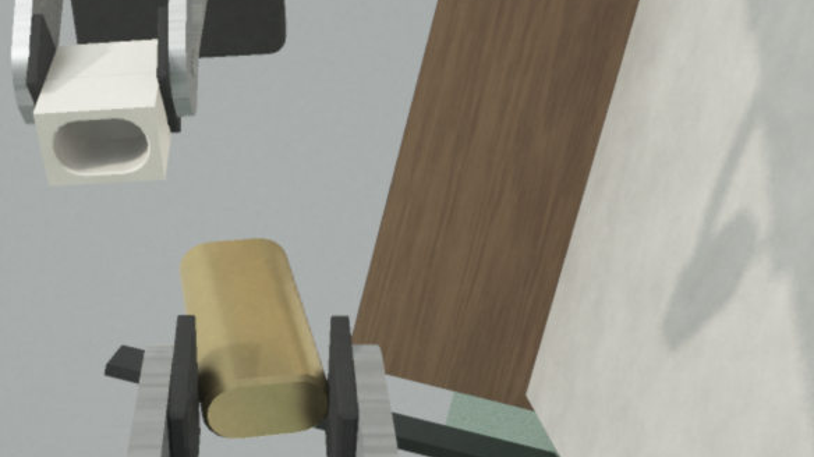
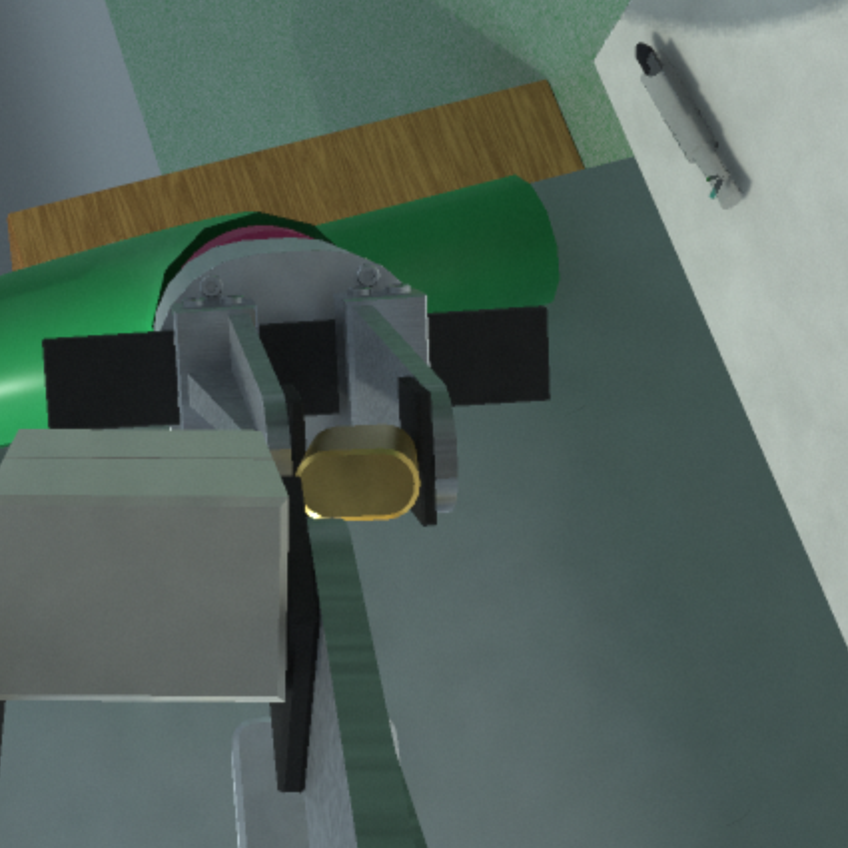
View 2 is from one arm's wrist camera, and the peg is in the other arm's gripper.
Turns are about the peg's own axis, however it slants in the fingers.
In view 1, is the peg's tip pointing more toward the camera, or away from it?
Away
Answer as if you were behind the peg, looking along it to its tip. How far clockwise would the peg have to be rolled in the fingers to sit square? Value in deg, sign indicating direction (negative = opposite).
0
